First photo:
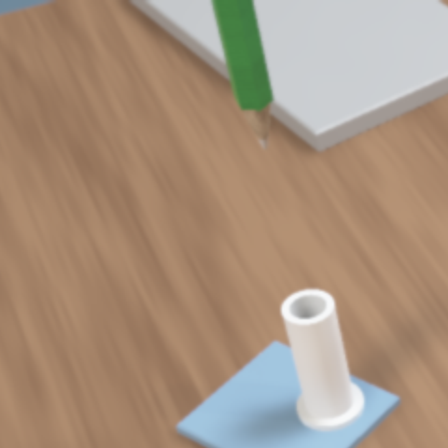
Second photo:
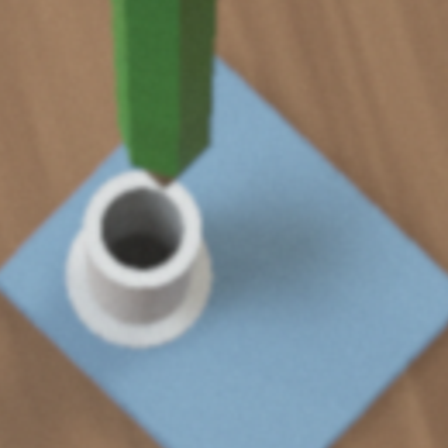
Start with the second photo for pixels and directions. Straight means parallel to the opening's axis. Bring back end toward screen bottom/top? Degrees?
Toward screen bottom, 9°
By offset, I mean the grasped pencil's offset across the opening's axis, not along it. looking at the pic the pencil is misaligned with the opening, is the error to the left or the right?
to the right
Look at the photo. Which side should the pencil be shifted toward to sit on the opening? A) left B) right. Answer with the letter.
A
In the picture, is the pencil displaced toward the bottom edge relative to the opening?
Yes
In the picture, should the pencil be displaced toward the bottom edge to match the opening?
No
